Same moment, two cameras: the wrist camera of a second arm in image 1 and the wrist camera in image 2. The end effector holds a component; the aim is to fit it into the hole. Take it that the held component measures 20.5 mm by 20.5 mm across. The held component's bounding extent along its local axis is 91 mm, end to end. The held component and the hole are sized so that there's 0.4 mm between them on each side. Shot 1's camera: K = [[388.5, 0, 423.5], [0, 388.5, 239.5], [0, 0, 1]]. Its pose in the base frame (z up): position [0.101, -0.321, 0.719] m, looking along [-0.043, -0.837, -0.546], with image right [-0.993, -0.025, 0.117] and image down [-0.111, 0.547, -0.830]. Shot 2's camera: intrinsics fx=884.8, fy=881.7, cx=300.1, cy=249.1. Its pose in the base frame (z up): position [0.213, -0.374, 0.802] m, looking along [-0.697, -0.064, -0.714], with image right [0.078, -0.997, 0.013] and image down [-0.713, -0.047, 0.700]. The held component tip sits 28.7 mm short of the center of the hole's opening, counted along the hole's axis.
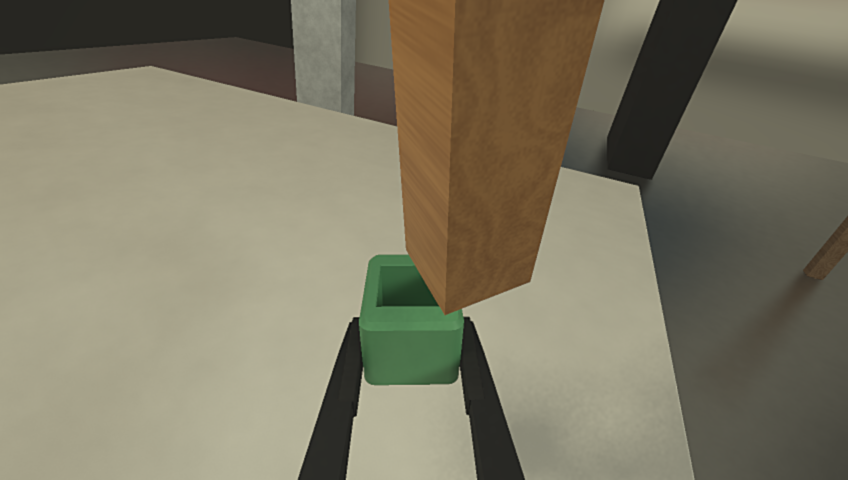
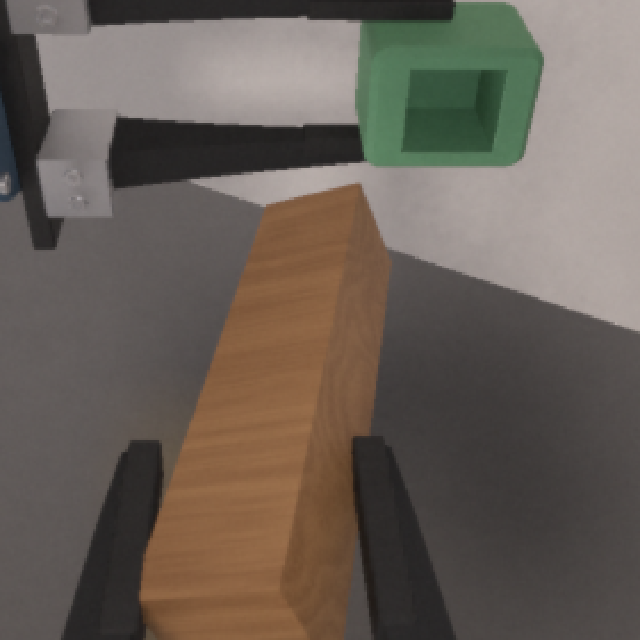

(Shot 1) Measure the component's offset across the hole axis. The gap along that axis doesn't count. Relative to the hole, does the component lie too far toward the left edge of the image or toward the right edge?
It lies too far toward the right edge.
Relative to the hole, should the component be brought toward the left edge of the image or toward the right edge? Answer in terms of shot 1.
It should be brought toward the left edge.
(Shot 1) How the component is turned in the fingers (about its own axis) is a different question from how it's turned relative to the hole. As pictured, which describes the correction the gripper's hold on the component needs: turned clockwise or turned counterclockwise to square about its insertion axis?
It needs to be turned clockwise.
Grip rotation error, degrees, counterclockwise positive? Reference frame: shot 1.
+22°
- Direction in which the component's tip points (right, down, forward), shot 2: [0.16, -0.58, 0.80]
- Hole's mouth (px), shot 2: (453, 113)
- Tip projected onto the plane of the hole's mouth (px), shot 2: (320, 158)
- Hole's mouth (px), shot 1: (411, 283)
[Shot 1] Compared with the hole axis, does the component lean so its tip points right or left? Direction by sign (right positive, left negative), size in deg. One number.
1
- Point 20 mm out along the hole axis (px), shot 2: (470, 161)
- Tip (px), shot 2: (329, 233)
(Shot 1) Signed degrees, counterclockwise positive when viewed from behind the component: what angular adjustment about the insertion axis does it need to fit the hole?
-23
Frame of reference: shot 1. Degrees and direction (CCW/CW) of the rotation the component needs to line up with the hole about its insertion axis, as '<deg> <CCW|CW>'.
23 CW
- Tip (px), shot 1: (465, 265)
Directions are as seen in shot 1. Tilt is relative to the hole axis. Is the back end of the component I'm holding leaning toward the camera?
Yes.
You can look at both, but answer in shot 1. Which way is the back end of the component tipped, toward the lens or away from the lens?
Toward the lens
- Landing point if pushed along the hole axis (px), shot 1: (457, 353)
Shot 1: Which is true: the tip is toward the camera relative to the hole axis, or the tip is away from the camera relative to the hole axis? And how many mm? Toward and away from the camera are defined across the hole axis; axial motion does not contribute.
Toward, 28.8 mm
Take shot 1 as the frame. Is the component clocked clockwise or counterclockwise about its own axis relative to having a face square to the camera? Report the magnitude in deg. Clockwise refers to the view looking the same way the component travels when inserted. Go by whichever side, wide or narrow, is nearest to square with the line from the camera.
Counterclockwise, 32°
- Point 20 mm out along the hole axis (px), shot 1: (411, 231)
